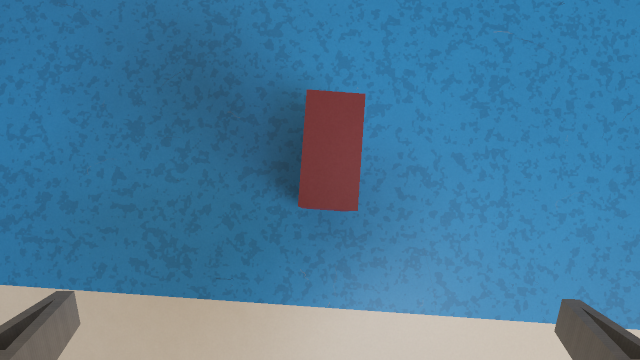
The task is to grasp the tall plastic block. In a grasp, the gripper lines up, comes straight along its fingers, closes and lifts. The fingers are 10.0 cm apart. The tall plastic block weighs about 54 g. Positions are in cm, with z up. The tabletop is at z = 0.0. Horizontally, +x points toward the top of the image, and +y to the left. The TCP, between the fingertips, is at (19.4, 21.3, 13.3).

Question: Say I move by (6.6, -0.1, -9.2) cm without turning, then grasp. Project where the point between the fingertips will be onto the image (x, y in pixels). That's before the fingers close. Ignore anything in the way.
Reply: (319, 102)

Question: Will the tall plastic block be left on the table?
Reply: No
